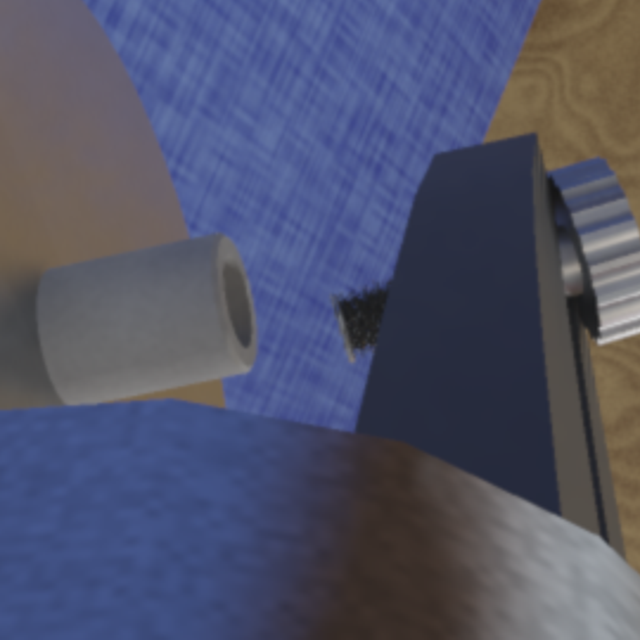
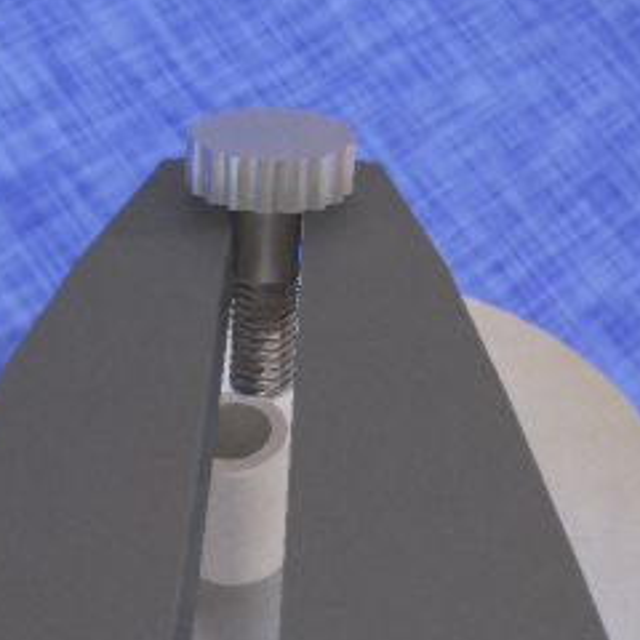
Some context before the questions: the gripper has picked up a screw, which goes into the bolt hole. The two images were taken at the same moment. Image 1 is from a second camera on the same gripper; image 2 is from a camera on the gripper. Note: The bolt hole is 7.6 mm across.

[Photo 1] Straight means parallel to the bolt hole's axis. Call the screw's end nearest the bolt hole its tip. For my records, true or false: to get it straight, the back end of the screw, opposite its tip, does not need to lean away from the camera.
True
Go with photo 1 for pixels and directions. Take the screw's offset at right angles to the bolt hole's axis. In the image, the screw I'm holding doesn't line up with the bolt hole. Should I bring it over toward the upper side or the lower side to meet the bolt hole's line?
upper
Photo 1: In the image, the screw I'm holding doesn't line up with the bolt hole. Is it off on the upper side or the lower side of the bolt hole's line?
lower
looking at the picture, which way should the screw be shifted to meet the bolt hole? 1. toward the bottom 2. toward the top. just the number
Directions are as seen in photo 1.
2
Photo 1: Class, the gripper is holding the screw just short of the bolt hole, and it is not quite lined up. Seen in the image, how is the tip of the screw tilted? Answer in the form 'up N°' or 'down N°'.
down 5.0°
